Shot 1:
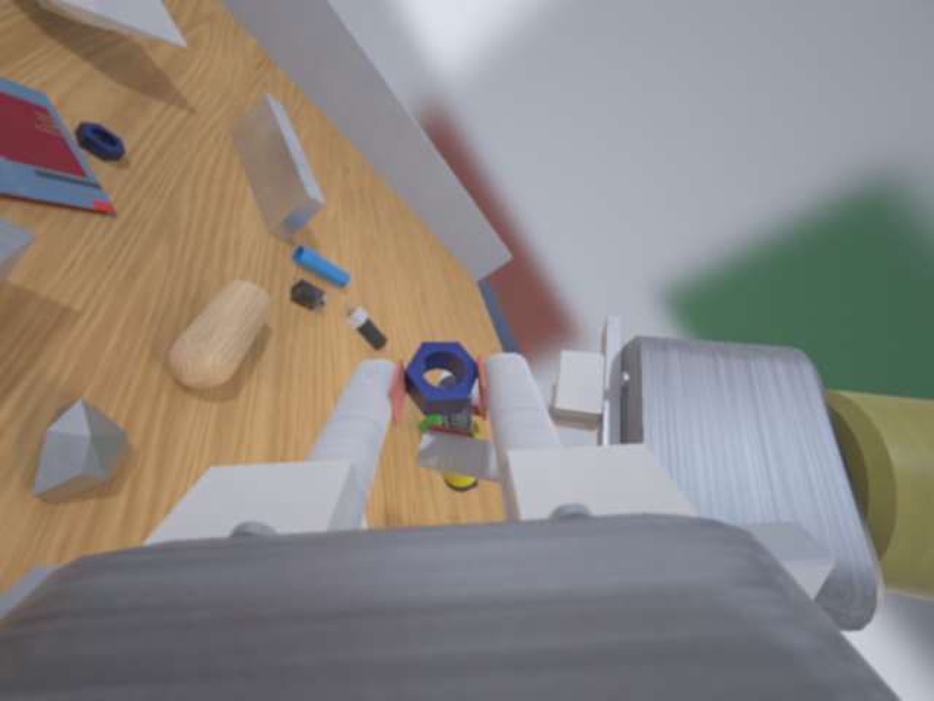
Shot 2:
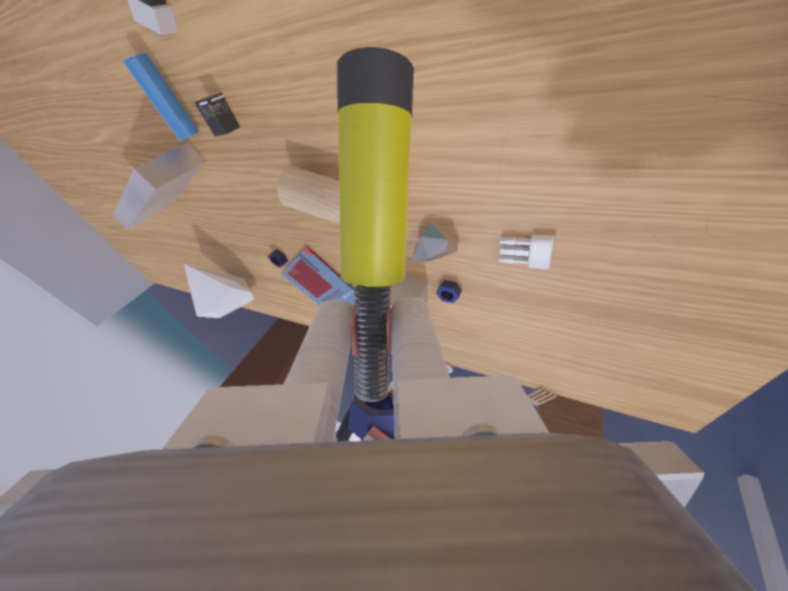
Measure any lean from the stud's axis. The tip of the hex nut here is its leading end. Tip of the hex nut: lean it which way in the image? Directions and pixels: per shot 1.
Right
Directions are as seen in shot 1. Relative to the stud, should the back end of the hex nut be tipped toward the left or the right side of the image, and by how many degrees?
Toward the left side, 12 degrees
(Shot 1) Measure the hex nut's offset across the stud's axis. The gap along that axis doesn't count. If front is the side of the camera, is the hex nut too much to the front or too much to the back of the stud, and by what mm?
Too much to the front, 2 mm.
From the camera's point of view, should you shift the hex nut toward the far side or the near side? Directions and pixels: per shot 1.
The far side
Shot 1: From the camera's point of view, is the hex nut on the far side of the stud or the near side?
The near side
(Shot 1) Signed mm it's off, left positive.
4 mm
